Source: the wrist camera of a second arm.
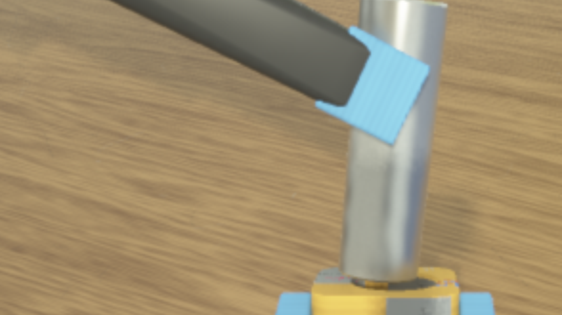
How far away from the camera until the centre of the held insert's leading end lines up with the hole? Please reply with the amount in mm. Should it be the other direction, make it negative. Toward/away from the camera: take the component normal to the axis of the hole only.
-2.1

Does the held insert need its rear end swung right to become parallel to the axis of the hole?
No

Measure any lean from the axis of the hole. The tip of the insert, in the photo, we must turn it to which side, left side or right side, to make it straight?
right

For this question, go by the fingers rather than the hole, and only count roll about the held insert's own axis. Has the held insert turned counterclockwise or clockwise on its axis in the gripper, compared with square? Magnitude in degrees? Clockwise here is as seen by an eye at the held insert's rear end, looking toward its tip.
0°
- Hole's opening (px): [395, 280]
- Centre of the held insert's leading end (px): [377, 274]
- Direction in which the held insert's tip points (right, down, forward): [-0.11, 0.94, 0.33]
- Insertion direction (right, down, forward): [0.00, 0.95, 0.32]
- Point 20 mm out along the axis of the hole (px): [395, 210]
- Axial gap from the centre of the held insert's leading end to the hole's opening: 1.2 mm
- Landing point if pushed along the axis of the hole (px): [377, 278]
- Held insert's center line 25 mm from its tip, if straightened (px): [376, 186]
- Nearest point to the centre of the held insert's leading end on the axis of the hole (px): [395, 276]
